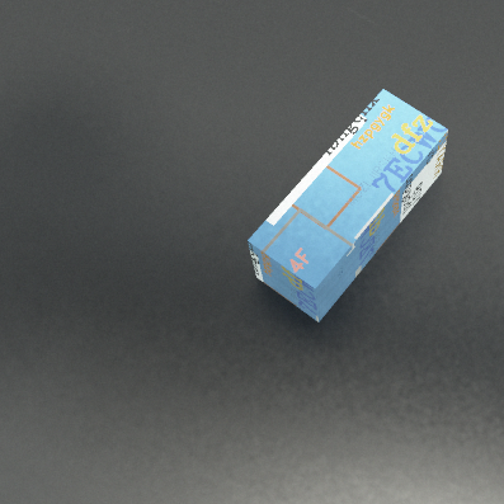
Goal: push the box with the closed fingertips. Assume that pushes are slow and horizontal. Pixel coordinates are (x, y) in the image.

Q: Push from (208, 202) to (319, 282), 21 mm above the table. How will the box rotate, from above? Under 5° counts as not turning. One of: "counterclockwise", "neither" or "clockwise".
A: counterclockwise
